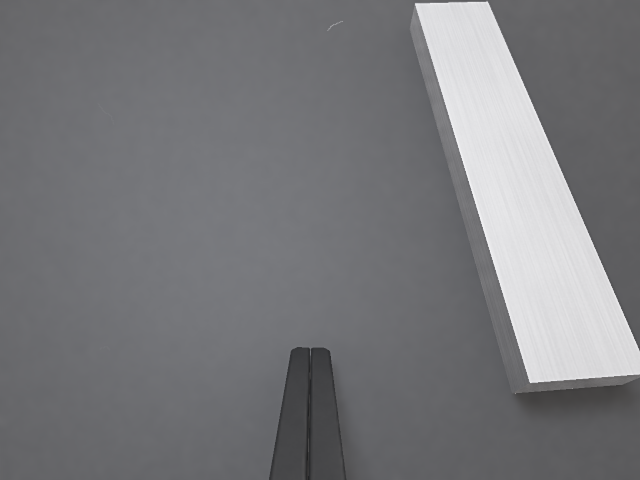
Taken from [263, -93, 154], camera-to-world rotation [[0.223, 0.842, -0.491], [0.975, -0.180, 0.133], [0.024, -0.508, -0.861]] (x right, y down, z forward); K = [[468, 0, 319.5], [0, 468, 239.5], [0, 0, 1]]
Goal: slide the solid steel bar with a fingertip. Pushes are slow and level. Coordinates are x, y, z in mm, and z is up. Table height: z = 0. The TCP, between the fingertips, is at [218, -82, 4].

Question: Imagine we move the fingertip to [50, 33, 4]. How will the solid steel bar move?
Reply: It slides, and turns clockwise by about 15° (seen from above).
